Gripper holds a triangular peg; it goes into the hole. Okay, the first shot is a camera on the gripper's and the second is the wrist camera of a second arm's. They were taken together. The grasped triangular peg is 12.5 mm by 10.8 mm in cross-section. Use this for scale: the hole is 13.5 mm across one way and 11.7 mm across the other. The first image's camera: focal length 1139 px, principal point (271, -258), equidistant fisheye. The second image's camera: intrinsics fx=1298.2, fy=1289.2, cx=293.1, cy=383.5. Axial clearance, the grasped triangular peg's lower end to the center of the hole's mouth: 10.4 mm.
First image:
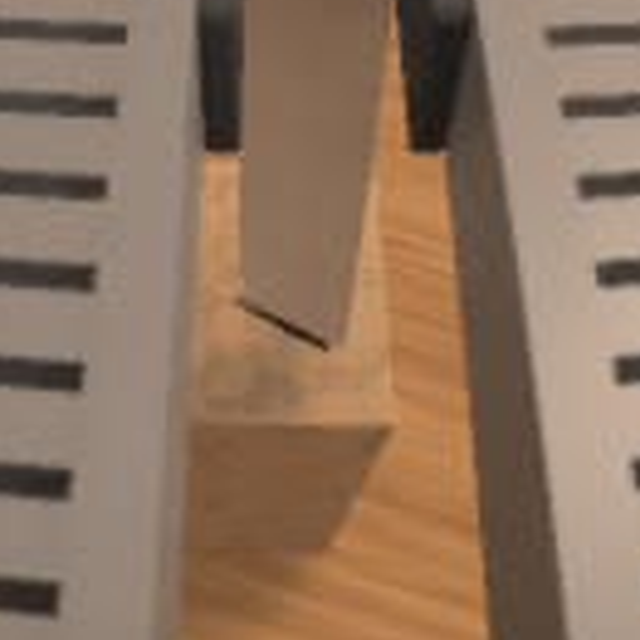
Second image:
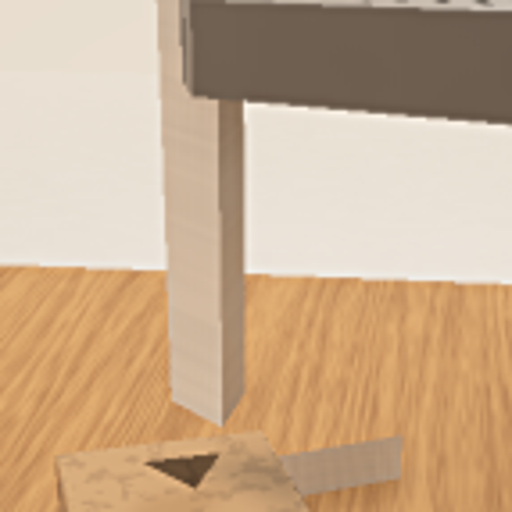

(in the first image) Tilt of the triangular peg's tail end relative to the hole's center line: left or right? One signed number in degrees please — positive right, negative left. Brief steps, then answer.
Tip at (308, 299)
30 mm back along its center line: (322, 140)
If it were straight, that would be at (348, 143)
The difference has a component of 26.5 px left
At about 11.54 px/mm, that's 26.5 / 11.54 = 2.3 mm
Its tail end leans asin(2.3 / 30) = 4° that way, so its tip points right
So: -4
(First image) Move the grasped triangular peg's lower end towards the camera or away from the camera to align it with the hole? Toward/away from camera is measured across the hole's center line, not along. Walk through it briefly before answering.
The first image: tip at (308, 299), hole at (294, 303)
The second image: tip at (213, 406), hole at (186, 467)
Let g be the gap along the axis, d the offset away from the first image's camera, and s the offset to the right in the first image
s ≈ 1.4 mm
In the first image it looks 0.7 mm out along the axis: 0.46 g + 0.89 d - 0.01 s = 0.7
In the second image it looks 9.8 mm out along the axis: 0.89 g + 0.02 d + 0.46 s = 9.8
Solving: g = 10.4 mm, d = -4.6 mm
So: away
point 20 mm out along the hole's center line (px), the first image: (315, 217)
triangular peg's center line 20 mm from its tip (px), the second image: (211, 294)
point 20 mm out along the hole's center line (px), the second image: (182, 355)
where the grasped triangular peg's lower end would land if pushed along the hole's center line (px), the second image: (214, 463)
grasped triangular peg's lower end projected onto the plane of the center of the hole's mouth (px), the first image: (298, 339)
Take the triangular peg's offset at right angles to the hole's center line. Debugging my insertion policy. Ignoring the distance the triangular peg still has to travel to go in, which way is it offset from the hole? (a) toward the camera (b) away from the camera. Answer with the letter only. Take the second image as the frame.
b
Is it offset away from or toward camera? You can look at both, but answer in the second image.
Away
